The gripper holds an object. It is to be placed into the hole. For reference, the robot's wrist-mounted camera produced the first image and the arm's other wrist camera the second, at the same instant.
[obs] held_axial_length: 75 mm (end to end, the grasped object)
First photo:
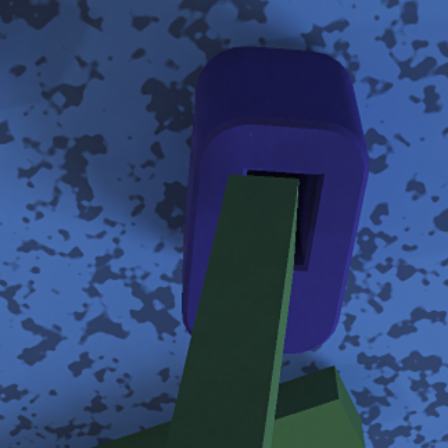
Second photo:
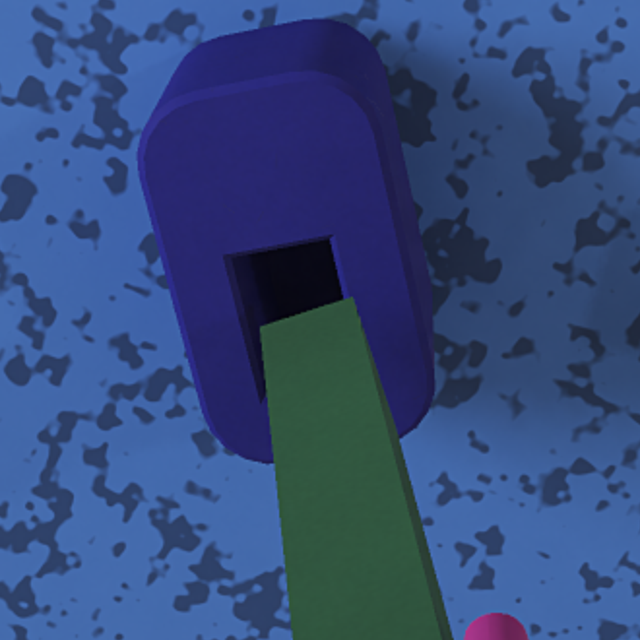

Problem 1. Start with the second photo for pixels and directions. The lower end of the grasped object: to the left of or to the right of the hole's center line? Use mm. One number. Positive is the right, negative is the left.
4.4
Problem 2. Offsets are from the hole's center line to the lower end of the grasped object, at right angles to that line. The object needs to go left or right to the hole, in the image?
Left
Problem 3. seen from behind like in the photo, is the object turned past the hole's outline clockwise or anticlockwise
anticlockwise
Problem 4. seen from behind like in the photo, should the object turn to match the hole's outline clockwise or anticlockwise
clockwise
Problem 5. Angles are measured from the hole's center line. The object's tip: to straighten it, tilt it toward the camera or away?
Toward, by 2°.
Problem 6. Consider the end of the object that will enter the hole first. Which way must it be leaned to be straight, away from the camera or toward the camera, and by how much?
Toward the camera, 2°
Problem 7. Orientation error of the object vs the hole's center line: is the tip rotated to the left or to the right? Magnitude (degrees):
Left, 7 degrees
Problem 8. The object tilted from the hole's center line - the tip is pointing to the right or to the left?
Left
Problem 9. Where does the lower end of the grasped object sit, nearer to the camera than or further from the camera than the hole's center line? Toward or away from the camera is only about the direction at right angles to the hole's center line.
Further
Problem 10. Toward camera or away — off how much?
2.9 mm away from the camera.
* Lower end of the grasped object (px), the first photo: (261, 223)
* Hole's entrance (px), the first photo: (276, 221)
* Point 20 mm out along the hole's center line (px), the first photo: (283, 294)
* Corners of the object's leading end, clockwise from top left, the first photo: (228, 174), (298, 178), (293, 270), (227, 265)
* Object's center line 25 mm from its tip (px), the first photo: (245, 319)
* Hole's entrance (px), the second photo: (296, 320)
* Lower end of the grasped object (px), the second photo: (329, 378)
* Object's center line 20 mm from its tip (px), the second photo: (345, 464)
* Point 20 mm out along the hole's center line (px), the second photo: (283, 401)
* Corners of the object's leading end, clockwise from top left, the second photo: (259, 326), (352, 296), (396, 428), (305, 457)
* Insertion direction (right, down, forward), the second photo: [0.00, -0.30, 0.95]
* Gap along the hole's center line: 7.6 mm
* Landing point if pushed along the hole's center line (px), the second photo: (332, 348)
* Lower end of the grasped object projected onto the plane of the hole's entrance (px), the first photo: (260, 197)
